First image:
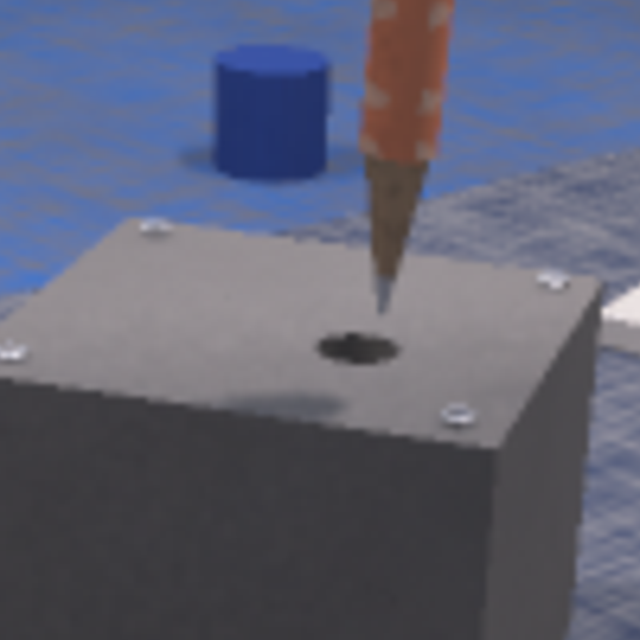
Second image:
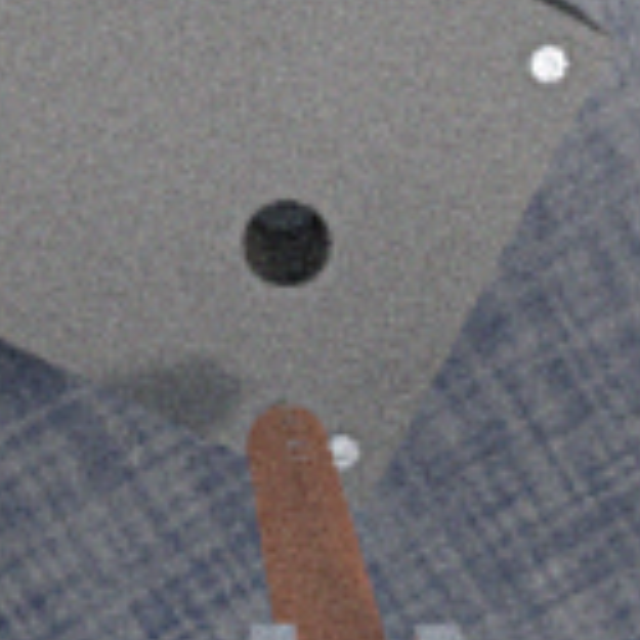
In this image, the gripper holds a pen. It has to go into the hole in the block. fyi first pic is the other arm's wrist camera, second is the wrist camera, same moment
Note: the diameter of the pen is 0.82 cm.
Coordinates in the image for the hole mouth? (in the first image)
(358, 348)
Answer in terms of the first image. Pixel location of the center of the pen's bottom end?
(381, 314)
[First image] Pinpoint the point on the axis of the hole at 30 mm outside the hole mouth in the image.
(371, 80)
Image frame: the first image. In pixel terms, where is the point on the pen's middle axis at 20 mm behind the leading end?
(400, 124)
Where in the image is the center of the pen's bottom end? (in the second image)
(277, 402)
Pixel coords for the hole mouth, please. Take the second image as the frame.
(286, 243)
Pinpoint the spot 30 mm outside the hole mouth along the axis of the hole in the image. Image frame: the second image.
(288, 306)
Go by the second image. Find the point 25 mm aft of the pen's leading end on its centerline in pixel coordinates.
(291, 466)
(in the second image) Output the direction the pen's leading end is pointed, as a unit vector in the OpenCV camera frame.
[-0.10, -0.22, 0.97]
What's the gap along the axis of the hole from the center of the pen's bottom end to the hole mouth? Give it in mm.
9 mm
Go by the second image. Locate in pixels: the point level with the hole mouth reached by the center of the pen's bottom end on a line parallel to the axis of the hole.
(277, 379)
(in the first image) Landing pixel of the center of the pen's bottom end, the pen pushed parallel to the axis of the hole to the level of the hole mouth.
(377, 398)
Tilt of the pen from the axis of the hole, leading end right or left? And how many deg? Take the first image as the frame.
3° left
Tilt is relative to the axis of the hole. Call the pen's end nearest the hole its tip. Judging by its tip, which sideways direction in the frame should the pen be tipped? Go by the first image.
Right
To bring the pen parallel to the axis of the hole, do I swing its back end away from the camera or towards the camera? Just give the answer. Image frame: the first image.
Towards
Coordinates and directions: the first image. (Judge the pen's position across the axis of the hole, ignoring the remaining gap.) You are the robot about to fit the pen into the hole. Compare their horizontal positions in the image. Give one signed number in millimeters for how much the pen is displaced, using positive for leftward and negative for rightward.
-2 mm
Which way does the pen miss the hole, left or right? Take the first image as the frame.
right
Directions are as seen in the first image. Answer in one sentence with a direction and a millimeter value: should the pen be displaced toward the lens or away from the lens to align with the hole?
It should be displaced 15 mm away from the lens.
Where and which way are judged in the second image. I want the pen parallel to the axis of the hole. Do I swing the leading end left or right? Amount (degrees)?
3° right
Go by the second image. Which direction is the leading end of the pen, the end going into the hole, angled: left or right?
left
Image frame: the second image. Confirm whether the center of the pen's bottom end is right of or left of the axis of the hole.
Left
